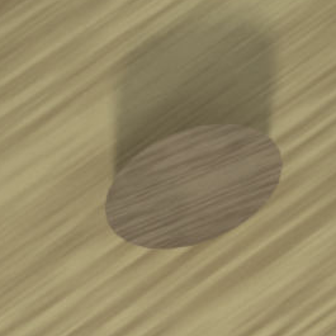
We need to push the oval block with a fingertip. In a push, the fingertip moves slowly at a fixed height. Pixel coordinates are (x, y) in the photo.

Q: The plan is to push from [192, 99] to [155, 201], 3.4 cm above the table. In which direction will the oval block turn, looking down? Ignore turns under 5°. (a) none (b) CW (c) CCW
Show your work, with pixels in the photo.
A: In the photo, it goes mostly down.
The center of mass is at [191, 182].
The push's line passes left of the center of mass.
Pushing down, left of the center of mass, turns it counterclockwise.
Answer: c
